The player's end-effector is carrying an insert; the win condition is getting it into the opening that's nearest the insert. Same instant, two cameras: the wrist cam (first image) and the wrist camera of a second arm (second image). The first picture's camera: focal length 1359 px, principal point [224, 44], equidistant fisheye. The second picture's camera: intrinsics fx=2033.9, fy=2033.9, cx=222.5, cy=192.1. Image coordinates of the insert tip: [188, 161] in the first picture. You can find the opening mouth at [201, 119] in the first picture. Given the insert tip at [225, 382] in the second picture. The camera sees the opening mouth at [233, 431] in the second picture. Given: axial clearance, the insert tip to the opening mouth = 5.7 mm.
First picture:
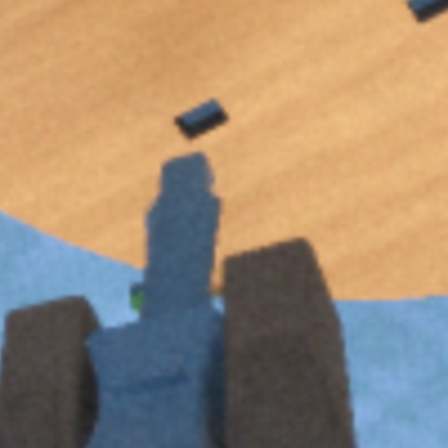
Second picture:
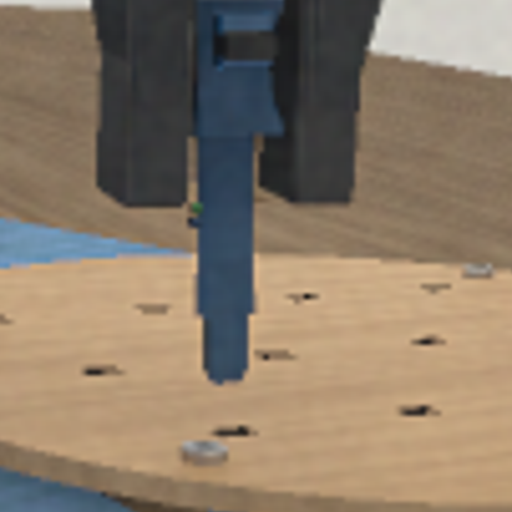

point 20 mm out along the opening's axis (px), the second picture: [243, 250]
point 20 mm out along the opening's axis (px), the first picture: [203, 254]
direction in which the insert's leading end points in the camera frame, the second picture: [0.00, 0.99, 0.13]

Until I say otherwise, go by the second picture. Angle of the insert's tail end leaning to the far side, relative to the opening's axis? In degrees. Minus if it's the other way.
0.8

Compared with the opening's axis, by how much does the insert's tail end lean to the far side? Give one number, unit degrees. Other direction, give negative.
0.8
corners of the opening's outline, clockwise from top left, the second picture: [206, 430], [244, 426], [260, 433], [222, 437]
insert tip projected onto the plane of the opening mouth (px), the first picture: [188, 126]

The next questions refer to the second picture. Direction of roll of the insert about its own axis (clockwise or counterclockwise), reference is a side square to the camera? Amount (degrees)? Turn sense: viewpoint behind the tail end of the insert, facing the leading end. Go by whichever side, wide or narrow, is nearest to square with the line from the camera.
Unclear from this view: probably between 10.0 degrees clockwise and 49.0 degrees counterclockwise. A closer look or another angle would help.

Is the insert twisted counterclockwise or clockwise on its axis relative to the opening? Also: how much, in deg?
Can't tell exactly from this view: probably between 32.0 degrees clockwise and 3.0 degrees clockwise. I'd look again from closer, or from another side.
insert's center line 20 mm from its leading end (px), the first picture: [175, 303]
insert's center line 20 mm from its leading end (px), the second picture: [225, 198]

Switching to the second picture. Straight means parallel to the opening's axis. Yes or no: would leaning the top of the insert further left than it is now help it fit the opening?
no
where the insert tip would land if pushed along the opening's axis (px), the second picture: [222, 433]

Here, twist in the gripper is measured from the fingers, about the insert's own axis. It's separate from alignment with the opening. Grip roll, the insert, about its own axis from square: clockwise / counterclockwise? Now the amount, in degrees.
Hard to tell from this view: probably between 7.0 degrees clockwise and 22.0 degrees counterclockwise. I'd look again from closer, or from another side.
